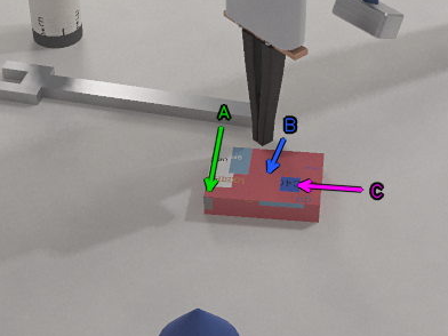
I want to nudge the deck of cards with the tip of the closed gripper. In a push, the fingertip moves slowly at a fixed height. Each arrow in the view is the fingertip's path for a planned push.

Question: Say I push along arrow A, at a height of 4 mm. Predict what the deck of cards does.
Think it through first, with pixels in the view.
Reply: The push goes from (221, 127) to (209, 189).
In the view, it goes mostly down.
The center of mass is at (265, 183).
The push's line passes left of the center of mass.
Pushing down, left of the center of mass, turns it counterclockwise.
Answer: It slides, and turns counterclockwise by about 35° (seen from above).
